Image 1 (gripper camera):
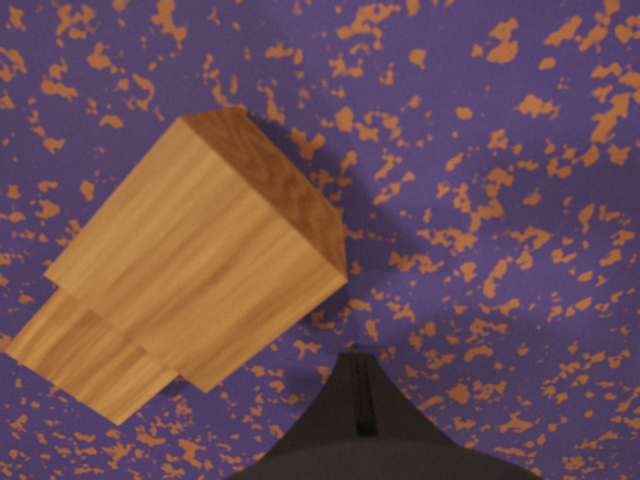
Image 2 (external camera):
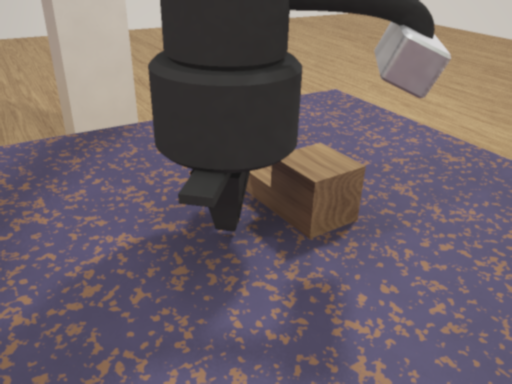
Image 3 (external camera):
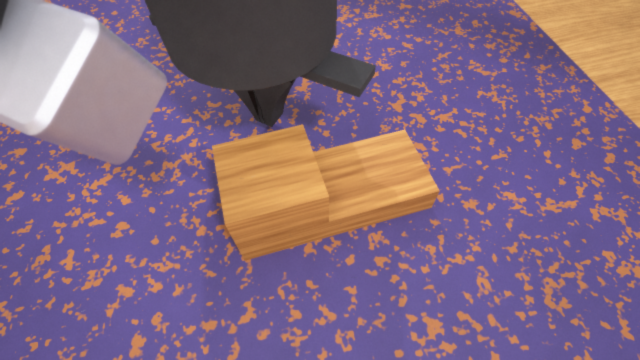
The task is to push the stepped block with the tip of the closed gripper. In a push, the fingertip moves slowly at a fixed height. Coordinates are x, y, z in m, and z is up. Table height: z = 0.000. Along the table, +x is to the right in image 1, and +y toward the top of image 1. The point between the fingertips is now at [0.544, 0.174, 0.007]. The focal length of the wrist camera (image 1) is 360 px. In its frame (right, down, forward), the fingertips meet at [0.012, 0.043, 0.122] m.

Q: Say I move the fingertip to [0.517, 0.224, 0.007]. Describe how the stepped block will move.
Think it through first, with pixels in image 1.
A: The push goes from [354, 366] to [265, 225].
In image 1, it goes mostly up.
The center of mass is at [183, 273]. Projected to the push's height, it's at [195, 258].
The push's line passes right of the center of mass.
Pushing up, right of the center of mass, turns it counterclockwise.
Answer: It slides, and turns counterclockwise by about 35° (seen from above).

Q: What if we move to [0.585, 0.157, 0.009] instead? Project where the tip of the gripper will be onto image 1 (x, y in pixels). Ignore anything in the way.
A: [470, 410]

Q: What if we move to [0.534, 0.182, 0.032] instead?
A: [324, 409]

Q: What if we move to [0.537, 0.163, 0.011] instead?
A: [331, 400]
